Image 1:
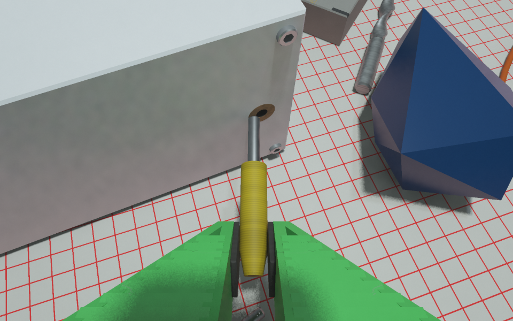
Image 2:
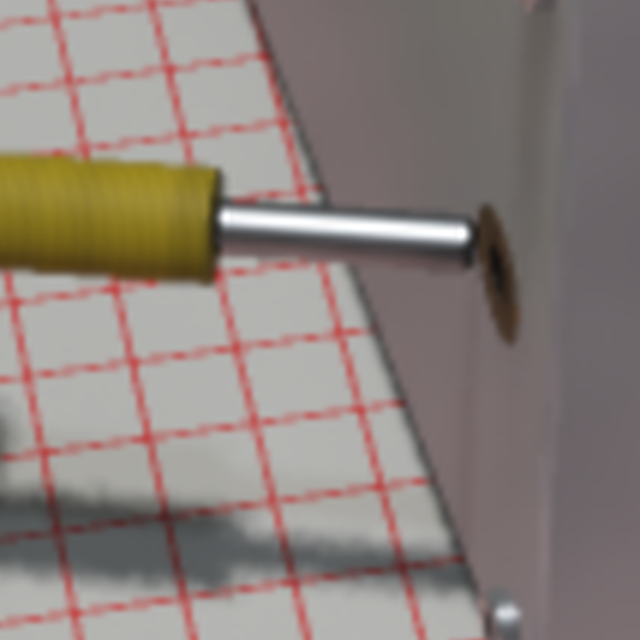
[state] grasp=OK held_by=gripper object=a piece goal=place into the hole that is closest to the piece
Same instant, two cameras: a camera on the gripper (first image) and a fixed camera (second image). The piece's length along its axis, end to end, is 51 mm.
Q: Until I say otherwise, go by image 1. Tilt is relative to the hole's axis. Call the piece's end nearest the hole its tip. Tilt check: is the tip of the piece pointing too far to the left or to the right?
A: right

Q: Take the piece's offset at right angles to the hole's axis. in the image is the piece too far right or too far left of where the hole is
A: too far left

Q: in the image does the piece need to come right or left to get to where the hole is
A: right
